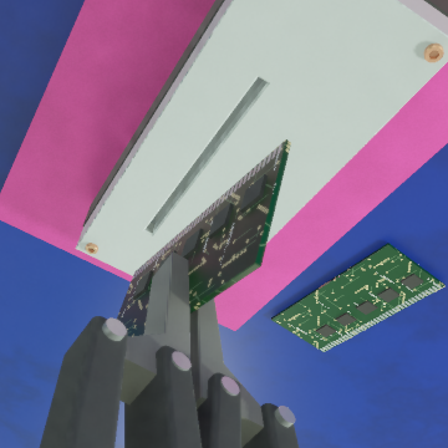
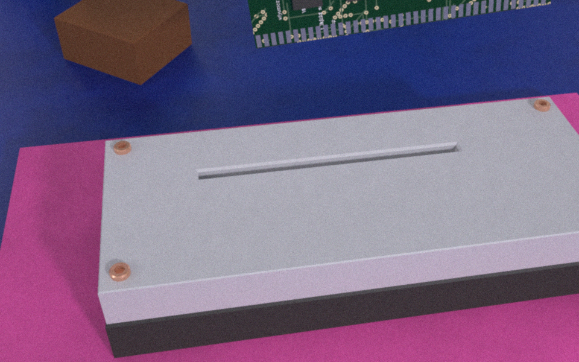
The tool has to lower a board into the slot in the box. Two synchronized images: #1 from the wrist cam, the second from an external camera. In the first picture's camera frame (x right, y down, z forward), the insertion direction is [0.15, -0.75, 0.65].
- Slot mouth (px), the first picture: x=198, y=166
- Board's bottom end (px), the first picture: x=200, y=217
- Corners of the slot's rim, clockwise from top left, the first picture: x=257, y=78, x=266, y=83, x=152, y=234, x=144, y=230
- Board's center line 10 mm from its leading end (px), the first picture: x=192, y=243
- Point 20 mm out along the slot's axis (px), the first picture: x=189, y=204
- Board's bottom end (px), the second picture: x=402, y=25
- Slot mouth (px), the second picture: x=331, y=160
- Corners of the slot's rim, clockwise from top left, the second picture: x=198, y=170, x=455, y=143, x=459, y=150, x=199, y=178
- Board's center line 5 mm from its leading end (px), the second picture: x=401, y=8
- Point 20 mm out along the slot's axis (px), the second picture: x=334, y=106
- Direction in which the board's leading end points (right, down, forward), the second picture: [0.12, 0.75, 0.65]
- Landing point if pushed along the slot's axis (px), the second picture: x=386, y=149
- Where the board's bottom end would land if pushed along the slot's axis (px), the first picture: x=219, y=128

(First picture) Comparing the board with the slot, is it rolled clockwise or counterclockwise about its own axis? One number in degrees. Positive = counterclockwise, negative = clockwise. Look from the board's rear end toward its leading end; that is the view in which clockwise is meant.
-4.8

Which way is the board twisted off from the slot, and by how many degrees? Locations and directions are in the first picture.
Clockwise, 4.8°

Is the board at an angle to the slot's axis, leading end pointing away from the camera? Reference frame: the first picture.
No

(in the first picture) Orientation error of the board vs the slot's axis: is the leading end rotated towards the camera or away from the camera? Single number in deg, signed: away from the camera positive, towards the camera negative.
-5.7

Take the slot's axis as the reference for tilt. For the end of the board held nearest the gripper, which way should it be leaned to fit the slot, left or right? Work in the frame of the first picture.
right

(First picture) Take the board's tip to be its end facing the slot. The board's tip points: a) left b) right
b

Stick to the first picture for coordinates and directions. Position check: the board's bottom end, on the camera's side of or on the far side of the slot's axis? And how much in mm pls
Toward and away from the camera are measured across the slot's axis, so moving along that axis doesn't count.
17.5 mm to the camera's side

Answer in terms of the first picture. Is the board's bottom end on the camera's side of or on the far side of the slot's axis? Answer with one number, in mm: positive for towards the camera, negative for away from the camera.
+17.5

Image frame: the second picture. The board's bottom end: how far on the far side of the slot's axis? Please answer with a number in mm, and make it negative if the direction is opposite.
+7.2
